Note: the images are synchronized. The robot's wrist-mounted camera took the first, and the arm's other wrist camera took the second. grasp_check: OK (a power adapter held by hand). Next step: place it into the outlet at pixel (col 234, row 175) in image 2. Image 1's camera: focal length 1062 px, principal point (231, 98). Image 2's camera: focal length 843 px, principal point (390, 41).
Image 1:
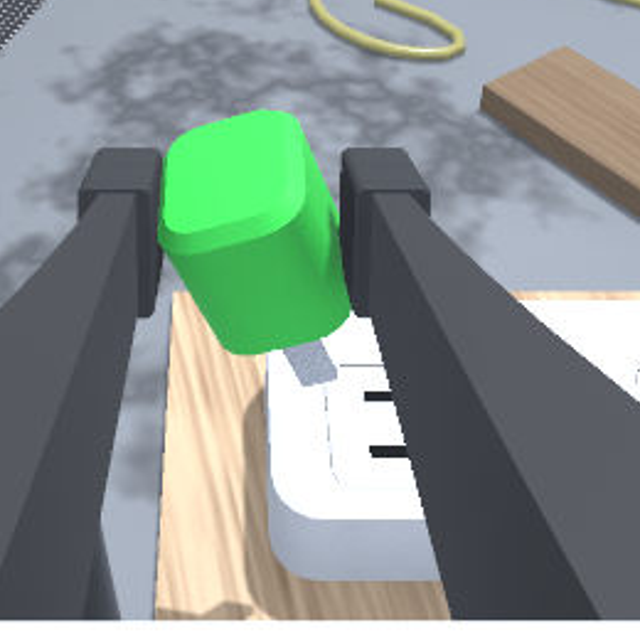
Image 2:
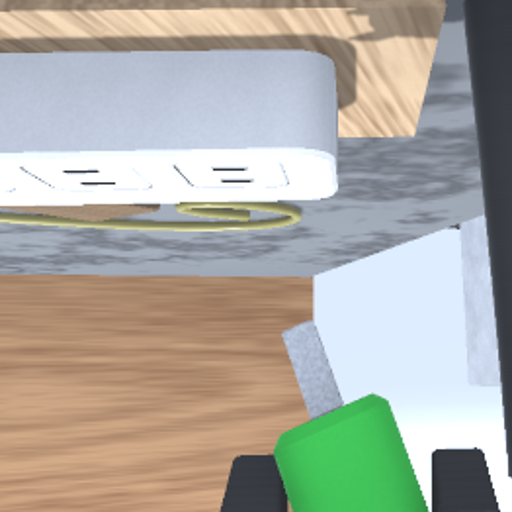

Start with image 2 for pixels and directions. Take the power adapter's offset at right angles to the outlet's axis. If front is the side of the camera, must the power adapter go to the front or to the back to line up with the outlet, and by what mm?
To the back, 11 mm.
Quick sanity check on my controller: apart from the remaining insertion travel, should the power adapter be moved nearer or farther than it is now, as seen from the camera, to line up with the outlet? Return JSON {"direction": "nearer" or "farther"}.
{"direction": "farther"}
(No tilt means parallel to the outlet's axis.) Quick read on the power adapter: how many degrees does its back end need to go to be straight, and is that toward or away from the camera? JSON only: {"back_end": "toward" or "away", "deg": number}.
{"back_end": "away", "deg": 4}
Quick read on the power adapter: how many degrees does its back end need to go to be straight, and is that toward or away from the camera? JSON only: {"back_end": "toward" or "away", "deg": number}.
{"back_end": "away", "deg": 4}
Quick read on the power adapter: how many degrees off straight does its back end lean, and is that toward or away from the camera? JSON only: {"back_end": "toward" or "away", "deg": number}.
{"back_end": "toward", "deg": 4}
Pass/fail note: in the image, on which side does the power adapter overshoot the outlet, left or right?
Right
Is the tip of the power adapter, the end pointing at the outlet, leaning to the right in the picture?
No
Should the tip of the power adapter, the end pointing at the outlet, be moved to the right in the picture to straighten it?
Yes
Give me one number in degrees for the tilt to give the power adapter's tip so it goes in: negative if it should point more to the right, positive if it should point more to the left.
-20°
